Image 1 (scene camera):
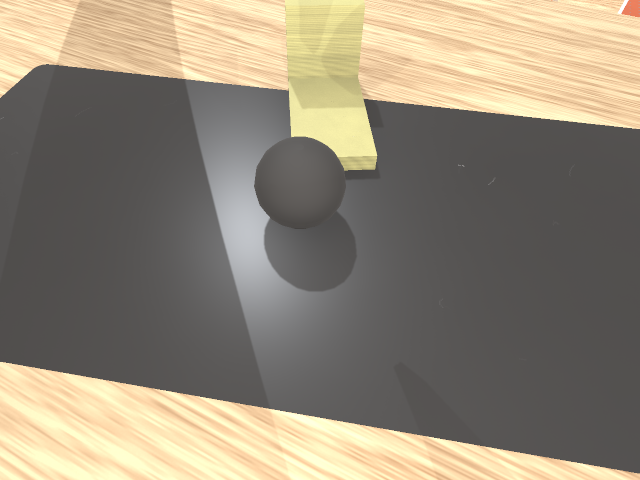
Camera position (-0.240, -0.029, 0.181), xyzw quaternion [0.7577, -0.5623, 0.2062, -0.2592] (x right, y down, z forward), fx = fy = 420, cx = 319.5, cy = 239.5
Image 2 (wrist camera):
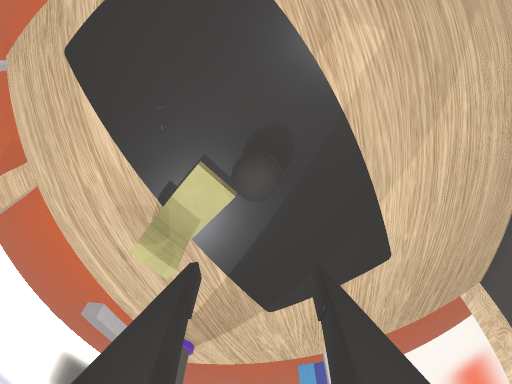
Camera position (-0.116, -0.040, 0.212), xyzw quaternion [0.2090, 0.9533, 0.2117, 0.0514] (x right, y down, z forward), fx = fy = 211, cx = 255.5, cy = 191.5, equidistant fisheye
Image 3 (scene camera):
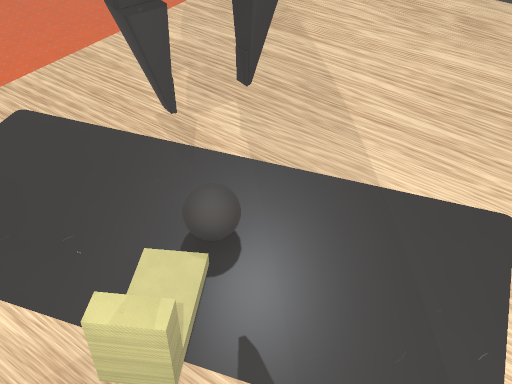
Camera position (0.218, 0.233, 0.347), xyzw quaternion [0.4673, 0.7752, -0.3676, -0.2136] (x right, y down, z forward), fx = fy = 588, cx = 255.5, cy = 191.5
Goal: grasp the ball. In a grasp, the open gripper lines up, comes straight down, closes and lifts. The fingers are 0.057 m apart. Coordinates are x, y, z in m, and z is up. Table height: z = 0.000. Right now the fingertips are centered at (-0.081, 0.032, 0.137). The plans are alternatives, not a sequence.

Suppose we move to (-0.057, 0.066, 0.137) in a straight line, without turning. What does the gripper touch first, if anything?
Nothing

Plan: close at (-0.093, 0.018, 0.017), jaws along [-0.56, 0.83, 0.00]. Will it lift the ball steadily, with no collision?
Yes

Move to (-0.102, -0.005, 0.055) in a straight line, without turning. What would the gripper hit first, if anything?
Nothing
